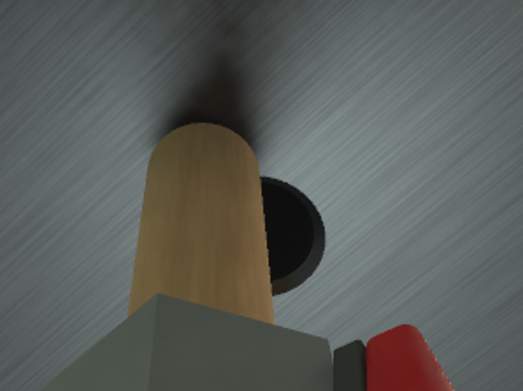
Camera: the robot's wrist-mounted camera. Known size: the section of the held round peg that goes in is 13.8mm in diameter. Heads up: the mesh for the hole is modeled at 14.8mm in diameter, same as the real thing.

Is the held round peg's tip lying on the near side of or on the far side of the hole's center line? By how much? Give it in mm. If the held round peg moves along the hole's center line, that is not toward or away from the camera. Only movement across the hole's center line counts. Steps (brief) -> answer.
Tip at (203, 170), hole at (257, 238)
Gap along the axis ≈ 0.7 mm
Pushed straight in, it lands at (204, 168)
Its miss has a component of 58.9 px to the near side
Scale that way ≈ 7.04 px/mm
Offset = 58.9 / 7.04 = 8.4 mm
So: near side, 8.4 mm
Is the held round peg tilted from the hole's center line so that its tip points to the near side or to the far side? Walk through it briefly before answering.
If it were straight, the held round peg would be seen about 25° from end-on
It's seen about 20° from end-on
Its back end leans 25 - 20 = 5° to the near side, so its tip points to the far side
So: far side
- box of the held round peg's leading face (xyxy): [164, 133, 242, 206]
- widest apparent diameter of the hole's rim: 114 px
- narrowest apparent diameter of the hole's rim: 100 px
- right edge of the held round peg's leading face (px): (242, 177)
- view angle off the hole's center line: 28°
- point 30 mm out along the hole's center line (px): (241, 365)
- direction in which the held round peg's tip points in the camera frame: [-0.12, -0.46, 0.88]
